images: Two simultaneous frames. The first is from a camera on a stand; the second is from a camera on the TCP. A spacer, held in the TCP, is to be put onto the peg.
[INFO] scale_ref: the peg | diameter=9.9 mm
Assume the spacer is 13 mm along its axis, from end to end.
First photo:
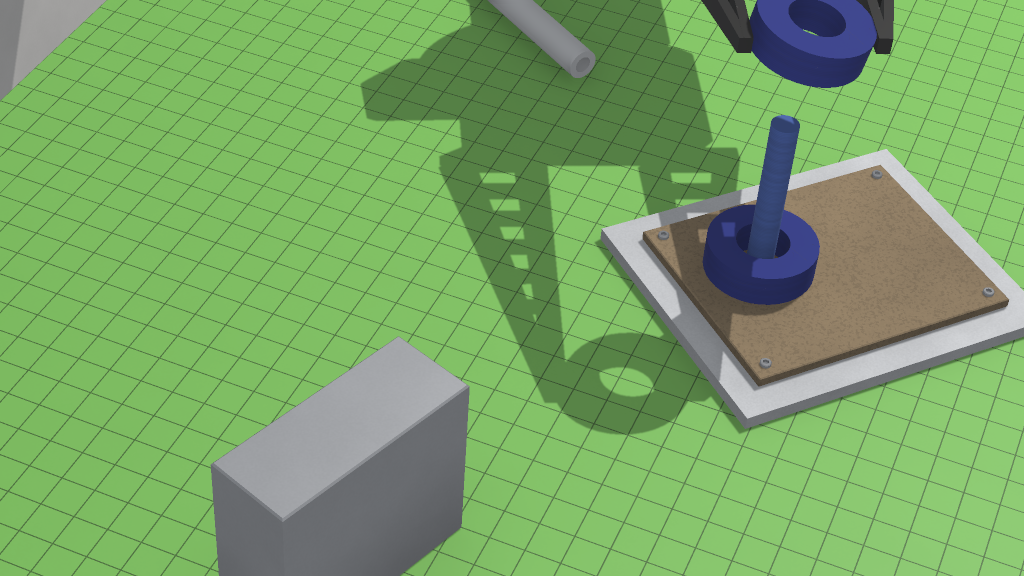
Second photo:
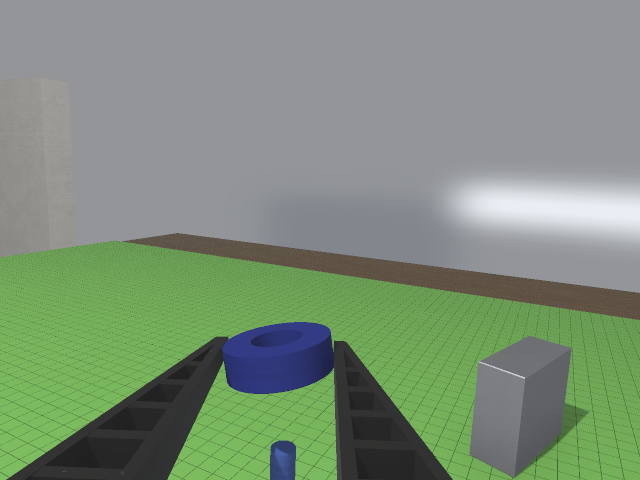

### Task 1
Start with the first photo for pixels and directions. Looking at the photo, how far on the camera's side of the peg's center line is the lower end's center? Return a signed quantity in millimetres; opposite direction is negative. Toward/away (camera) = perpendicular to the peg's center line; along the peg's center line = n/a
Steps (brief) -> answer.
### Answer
The first photo: lower end at (804, 47), peg at (785, 124)
The second photo: lower end at (281, 370), peg at (283, 447)
Let g be the gap along the axis, d the offset away from the first photo's camera, and s the offset to the right in the first photo
s ≈ 1.4 mm
In the first photo it looks 25.6 mm out along the axis: 0.8 g + 0.6 d = 25.6
In the second photo it looks 26.4 mm out along the axis: 0.83 g - 0.51 d + 0.2 s = 26.4
Solving: g = 31.7 mm, d = 0.4 mm
Answer: -0.4
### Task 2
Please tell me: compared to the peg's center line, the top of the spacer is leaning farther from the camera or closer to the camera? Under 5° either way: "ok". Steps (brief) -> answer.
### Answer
If it were straight, the spacer would be seen about 56° from end-on
It's seen about 55° from end-on
Its top leans 56 - 55 = 1° closer to the camera, so its lower end points farther from the camera
Answer: ok
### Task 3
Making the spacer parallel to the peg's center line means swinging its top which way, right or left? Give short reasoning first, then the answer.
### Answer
Lower end at (804, 47)
10 mm back along its center line: (814, 24)
If it were straight, that would be at (809, 22)
The difference has a component of 5.3 px right
At about 3.1 px/mm, that's 5.3 / 3.1 = 1.7 mm
Its top leans asin(1.7 / 10) = 10° that way, so its lower end points left
Answer: Left
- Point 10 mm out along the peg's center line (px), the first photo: (790, 100)
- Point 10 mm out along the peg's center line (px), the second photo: (283, 423)
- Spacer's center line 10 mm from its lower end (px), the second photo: (277, 344)
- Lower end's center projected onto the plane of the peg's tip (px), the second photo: (279, 447)
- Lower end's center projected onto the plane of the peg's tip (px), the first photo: (789, 124)
